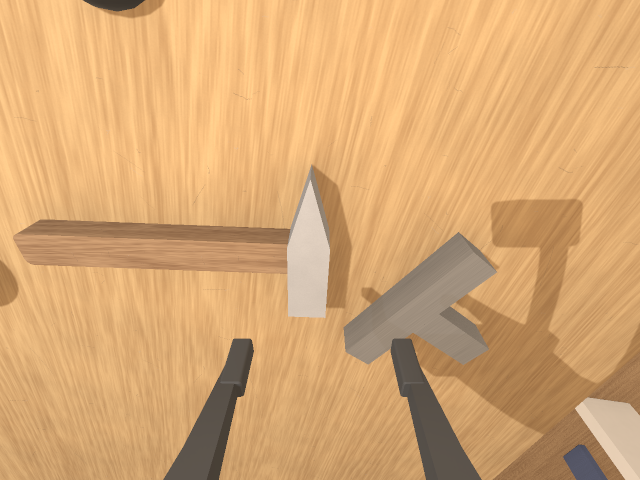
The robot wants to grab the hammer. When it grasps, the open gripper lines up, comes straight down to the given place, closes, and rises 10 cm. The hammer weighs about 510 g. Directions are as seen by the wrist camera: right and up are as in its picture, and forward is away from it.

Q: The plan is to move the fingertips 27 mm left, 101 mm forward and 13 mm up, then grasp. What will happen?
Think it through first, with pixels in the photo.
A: Open fingertips: [245, 279] and [321, 279]
Their height above the table: 12 mm
Way in: a finger hits the hammer at [322, 296].
Answer: A finger hits the hammer on the way in.

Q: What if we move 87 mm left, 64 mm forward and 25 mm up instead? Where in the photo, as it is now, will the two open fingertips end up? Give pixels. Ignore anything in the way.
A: [132, 267] and [223, 267]

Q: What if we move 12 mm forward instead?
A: [258, 335] and [384, 335]

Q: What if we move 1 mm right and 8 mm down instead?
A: [255, 364] and [392, 364]

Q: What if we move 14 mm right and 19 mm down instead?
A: [287, 393] and [425, 393]
